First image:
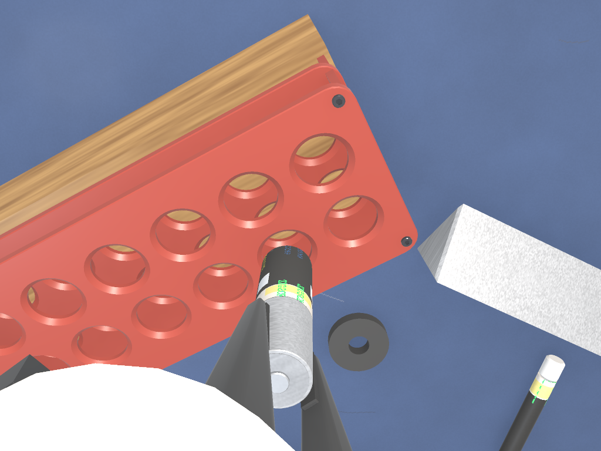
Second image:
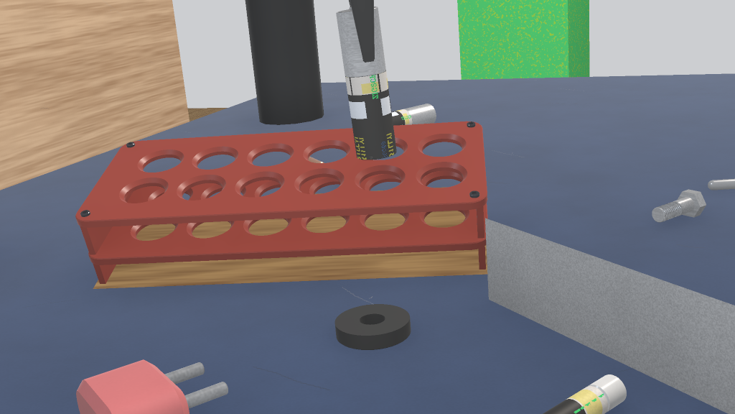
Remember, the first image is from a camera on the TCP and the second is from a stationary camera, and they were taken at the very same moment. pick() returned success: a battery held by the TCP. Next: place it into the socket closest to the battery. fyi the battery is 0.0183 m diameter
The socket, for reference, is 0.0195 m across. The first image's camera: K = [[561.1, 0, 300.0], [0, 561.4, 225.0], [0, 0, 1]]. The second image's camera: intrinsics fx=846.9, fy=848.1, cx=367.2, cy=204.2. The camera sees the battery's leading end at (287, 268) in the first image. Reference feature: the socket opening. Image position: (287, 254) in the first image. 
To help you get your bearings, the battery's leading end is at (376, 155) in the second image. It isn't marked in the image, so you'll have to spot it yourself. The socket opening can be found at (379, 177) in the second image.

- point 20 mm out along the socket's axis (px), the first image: (294, 288)
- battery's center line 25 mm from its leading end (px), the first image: (284, 302)
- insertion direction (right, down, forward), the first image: [-0.15, -0.55, 0.82]
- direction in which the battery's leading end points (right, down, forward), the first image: [0.02, -0.37, 0.93]
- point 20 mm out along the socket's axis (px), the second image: (375, 139)
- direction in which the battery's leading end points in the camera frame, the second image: [0.14, 0.95, 0.29]
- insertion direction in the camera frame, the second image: [0.11, 0.84, 0.53]
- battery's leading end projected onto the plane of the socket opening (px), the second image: (379, 175)
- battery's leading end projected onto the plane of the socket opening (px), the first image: (283, 251)
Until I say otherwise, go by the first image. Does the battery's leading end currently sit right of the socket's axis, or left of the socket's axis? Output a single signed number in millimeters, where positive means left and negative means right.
1.2
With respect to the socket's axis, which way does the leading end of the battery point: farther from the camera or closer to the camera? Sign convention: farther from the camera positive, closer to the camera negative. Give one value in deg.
13
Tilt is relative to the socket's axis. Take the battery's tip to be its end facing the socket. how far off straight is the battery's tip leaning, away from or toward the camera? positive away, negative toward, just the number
+13°
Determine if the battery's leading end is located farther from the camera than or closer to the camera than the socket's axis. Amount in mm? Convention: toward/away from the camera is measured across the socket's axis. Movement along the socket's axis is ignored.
2.2 mm closer
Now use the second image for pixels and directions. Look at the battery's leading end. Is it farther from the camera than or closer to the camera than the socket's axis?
farther
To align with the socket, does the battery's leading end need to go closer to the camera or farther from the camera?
closer
